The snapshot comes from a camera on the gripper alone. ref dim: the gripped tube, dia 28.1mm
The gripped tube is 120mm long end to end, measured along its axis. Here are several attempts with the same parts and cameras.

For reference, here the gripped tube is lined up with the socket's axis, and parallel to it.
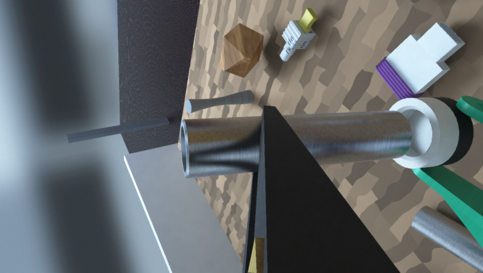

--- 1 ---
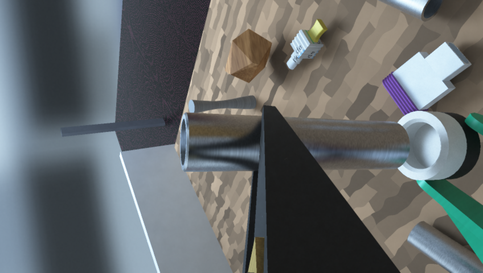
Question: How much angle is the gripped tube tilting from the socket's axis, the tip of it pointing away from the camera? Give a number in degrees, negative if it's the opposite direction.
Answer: 0
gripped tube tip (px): (390, 145)
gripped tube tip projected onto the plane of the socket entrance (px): (416, 145)
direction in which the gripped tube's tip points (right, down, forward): [0.95, 0.02, 0.30]
